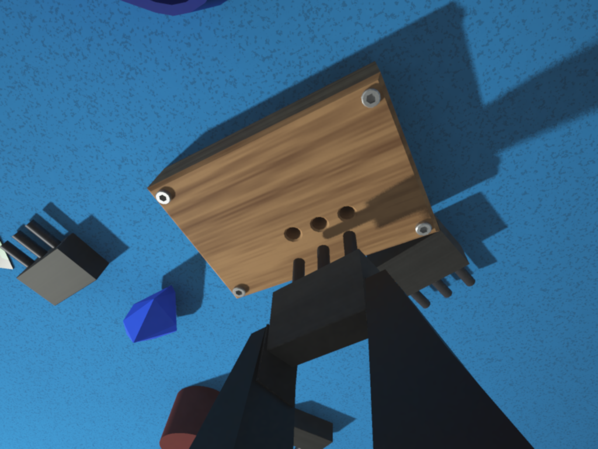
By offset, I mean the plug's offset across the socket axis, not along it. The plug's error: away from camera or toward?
Away from the camera.

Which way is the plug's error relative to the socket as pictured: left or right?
Right

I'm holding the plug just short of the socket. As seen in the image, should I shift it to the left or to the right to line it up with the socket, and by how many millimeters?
To the left, 1.9 mm

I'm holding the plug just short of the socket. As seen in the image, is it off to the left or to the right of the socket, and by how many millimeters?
To the right, 1.9 mm

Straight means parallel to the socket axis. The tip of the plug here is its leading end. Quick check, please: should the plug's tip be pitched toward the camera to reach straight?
No

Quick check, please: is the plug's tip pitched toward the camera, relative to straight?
Yes

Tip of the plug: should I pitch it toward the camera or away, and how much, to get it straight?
Away, 6.2°

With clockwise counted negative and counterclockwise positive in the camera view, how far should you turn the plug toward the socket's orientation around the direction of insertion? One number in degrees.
-10.7°

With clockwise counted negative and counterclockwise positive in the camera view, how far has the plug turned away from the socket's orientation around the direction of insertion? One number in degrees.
+10.7°

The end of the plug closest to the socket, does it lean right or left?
It leans left.

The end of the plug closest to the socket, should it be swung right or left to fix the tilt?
It should be swung right.

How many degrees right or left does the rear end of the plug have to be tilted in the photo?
2.8° left.
